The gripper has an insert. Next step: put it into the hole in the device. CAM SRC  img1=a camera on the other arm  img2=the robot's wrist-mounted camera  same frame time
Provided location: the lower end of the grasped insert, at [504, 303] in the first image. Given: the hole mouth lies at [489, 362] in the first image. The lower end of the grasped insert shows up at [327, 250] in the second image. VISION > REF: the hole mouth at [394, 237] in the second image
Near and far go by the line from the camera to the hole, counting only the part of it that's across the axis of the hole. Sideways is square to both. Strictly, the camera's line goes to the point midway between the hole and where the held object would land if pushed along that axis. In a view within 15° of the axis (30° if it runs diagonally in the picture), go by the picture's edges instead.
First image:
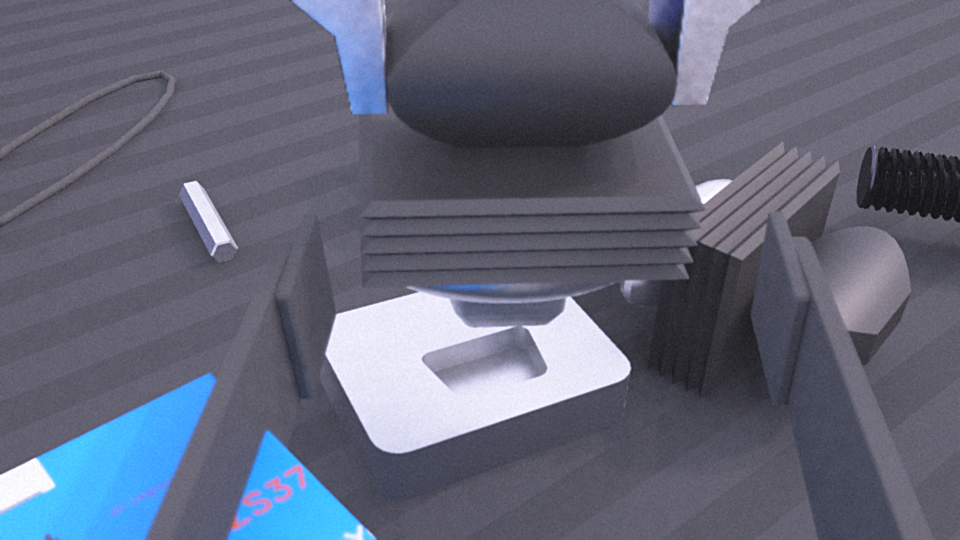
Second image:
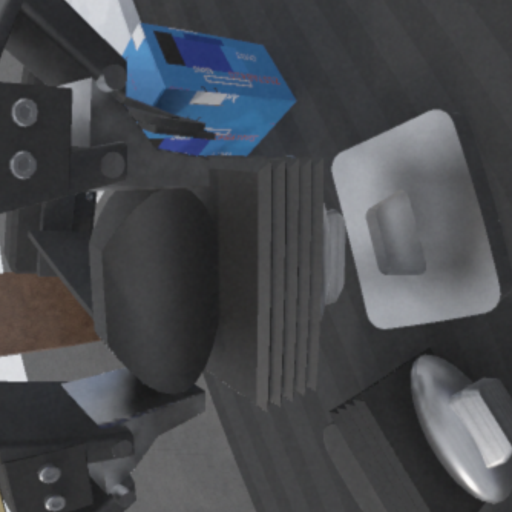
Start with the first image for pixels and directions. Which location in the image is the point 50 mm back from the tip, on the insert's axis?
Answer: [523, 92]

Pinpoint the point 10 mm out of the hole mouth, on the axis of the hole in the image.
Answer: [490, 328]

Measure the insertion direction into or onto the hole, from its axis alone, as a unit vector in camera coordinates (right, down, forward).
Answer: [-0.02, 0.82, 0.57]

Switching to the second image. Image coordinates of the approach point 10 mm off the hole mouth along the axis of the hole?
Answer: [378, 242]

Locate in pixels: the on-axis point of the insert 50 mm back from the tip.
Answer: [177, 281]

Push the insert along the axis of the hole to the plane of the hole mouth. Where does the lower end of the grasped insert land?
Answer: [371, 238]

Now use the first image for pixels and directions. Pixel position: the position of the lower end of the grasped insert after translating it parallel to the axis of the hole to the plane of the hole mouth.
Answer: [500, 388]

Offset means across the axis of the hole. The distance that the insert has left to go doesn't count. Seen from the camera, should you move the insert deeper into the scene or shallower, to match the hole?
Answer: Deeper

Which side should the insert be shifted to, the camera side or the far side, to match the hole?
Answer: The far side, 8.7 mm.

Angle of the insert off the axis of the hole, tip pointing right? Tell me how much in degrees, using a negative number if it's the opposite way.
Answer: -2

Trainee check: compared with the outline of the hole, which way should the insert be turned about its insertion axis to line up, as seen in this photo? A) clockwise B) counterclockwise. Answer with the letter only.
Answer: B

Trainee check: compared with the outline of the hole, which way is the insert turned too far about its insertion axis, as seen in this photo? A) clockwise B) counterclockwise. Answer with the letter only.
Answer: A

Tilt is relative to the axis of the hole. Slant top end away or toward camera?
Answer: away

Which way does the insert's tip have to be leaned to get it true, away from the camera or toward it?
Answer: Toward
